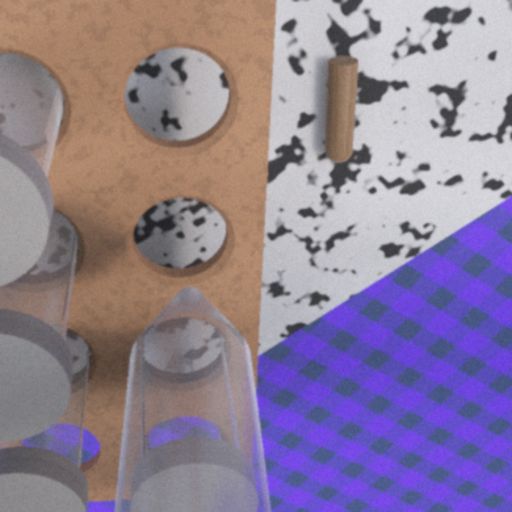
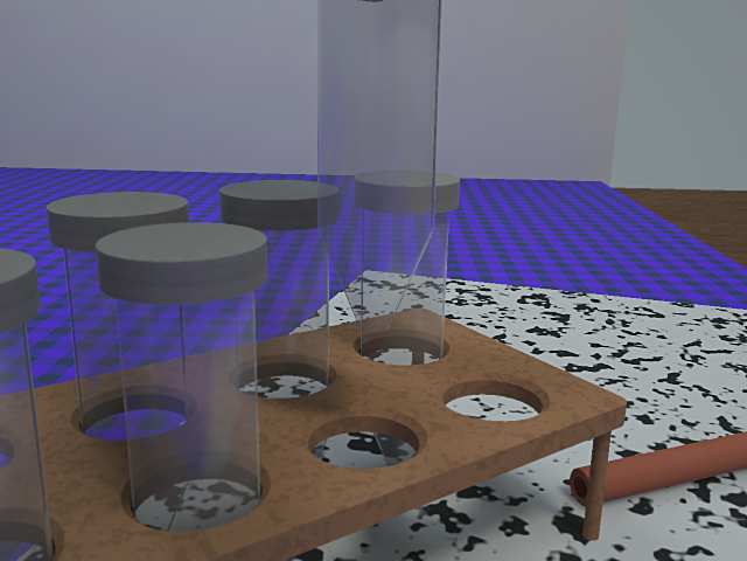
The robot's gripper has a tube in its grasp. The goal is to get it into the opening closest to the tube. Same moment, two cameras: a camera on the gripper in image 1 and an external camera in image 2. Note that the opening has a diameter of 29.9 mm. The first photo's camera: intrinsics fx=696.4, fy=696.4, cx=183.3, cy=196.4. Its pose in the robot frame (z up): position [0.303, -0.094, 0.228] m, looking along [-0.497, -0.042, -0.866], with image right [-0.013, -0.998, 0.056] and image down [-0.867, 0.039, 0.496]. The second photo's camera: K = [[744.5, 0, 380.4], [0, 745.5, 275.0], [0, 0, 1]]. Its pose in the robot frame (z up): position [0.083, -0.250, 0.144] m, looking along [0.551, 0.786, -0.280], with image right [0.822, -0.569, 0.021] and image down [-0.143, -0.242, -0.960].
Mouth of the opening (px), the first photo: [180, 242]
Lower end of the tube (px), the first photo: [189, 297]
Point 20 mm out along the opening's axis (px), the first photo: [184, 281]
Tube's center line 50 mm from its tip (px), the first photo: [191, 440]
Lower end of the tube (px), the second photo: [373, 328]
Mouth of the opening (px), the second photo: [364, 435]
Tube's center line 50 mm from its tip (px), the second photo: [377, 129]
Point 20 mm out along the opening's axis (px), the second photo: [365, 365]
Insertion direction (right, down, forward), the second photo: [-0.02, 0.96, 0.28]
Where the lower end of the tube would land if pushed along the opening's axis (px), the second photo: [371, 434]
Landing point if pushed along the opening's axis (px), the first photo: [183, 237]

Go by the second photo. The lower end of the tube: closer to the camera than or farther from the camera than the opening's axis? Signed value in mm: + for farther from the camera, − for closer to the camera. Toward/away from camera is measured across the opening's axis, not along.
0.2

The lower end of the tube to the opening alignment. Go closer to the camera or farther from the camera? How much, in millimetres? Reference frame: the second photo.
Closer, 0.2 mm

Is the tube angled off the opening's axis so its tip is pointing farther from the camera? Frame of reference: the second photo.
No

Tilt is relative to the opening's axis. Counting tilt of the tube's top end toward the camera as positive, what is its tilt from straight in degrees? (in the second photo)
-4°

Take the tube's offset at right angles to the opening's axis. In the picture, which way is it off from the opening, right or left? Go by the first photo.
right

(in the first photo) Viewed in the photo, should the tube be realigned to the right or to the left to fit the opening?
Left
